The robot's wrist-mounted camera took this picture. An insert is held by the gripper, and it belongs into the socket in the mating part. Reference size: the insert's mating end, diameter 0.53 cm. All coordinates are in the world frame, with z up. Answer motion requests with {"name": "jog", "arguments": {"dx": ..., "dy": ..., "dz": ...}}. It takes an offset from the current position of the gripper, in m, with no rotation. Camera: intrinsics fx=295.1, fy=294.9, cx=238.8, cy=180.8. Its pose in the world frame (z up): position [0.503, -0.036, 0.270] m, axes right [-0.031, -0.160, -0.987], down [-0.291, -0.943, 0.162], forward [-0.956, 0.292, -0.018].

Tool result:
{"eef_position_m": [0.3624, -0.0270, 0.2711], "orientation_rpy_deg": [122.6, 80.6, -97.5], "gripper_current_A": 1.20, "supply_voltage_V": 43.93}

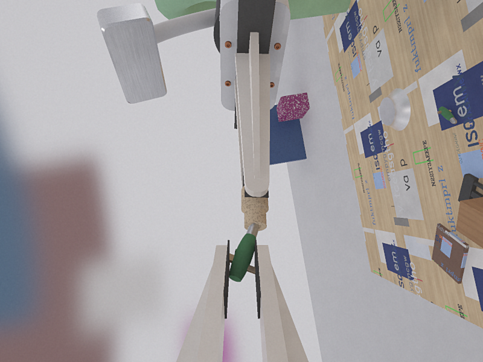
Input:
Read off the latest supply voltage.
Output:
43.93 V
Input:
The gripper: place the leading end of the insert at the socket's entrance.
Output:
{"name": "jog", "arguments": {"dx": -0.0080, "dy": 0.0001, "dz": -0.0003}}
